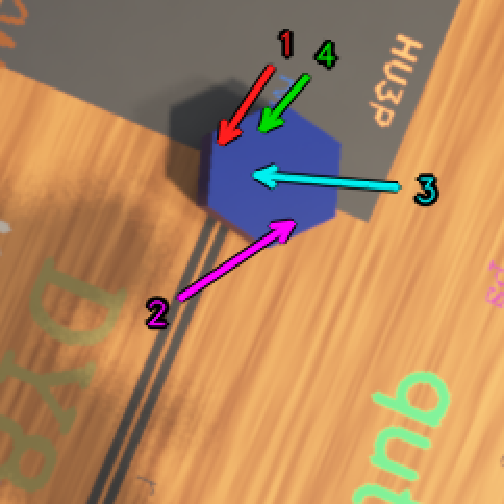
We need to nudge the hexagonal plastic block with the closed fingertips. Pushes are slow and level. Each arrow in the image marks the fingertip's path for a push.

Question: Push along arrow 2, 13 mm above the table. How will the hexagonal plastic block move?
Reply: It slides, and turns counterclockwise by about 30° (seen from above).
